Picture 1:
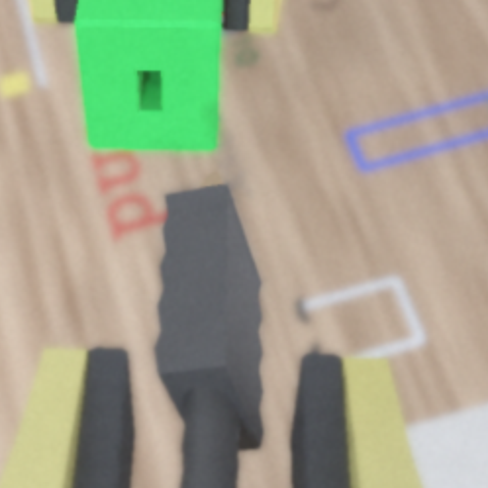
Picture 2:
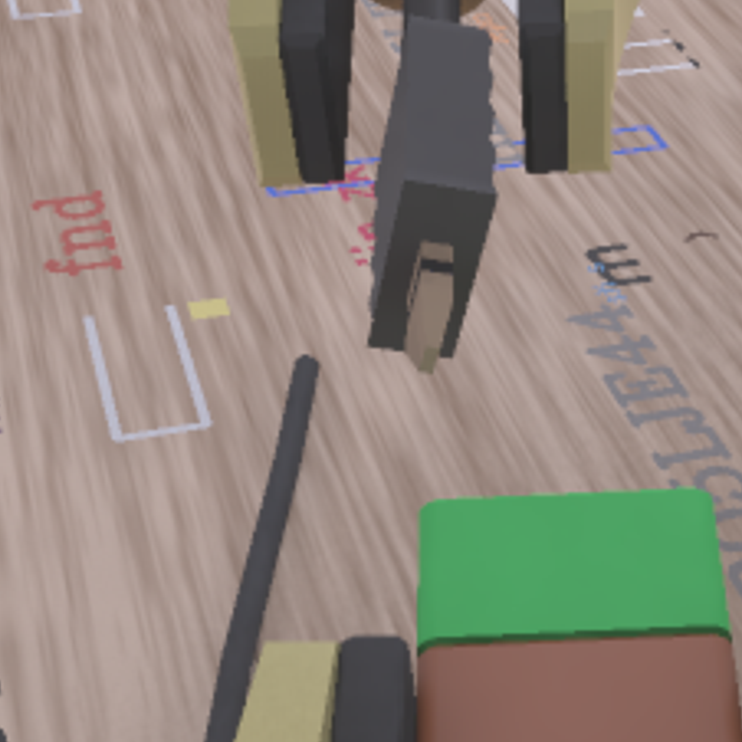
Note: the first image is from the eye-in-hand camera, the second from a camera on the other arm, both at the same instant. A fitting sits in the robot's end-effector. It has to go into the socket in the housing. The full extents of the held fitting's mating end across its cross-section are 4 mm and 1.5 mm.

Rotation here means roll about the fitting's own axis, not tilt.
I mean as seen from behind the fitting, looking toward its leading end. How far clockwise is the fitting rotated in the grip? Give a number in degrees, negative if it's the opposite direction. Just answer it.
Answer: -15

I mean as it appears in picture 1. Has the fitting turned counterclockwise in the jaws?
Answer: yes

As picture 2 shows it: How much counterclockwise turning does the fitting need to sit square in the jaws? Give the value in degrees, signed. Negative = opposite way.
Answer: 15

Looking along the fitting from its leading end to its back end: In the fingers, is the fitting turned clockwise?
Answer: yes
